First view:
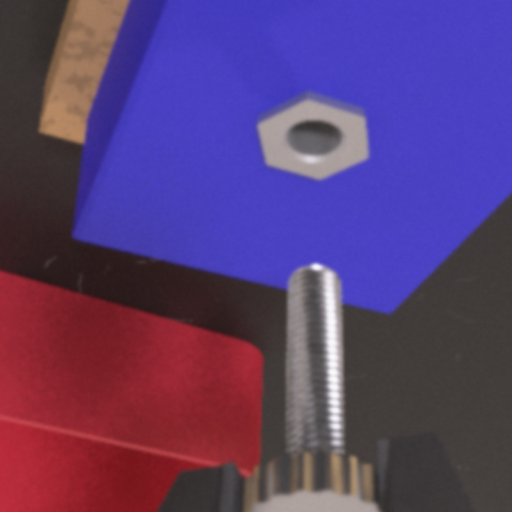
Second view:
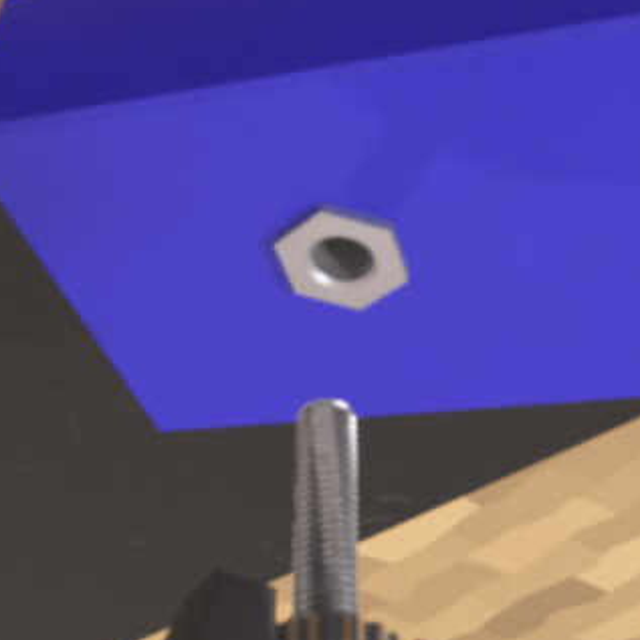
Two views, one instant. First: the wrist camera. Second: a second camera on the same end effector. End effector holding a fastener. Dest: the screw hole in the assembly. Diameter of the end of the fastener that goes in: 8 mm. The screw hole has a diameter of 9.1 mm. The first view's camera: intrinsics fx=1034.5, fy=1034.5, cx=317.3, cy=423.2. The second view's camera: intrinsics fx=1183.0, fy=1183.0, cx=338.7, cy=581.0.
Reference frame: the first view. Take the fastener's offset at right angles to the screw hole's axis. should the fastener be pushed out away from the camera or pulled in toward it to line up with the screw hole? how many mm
pushed out away from the camera, 1.9 mm

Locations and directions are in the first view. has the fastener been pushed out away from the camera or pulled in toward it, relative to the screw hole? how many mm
pulled in toward the camera, 1.9 mm

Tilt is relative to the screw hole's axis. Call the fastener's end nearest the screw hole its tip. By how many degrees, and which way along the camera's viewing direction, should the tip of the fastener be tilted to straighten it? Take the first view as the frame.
10° toward the camera

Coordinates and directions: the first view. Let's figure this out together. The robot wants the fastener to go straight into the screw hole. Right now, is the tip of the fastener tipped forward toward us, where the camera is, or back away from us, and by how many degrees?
Back away from us, 10 degrees.
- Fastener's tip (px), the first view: (314, 281)
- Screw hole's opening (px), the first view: (314, 141)
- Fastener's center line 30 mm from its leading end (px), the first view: (314, 449)
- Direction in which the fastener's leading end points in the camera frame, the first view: [0.00, -0.83, 0.56]
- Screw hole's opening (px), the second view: (341, 263)
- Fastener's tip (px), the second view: (326, 417)
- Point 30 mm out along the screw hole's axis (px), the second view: (312, 433)
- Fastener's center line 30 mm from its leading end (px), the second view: (325, 609)
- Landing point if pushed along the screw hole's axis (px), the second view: (352, 258)
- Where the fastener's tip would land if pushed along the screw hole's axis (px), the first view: (315, 133)

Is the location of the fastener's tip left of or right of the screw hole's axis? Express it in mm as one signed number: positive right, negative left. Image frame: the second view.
1.5

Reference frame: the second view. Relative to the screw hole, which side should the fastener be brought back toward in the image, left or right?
Left
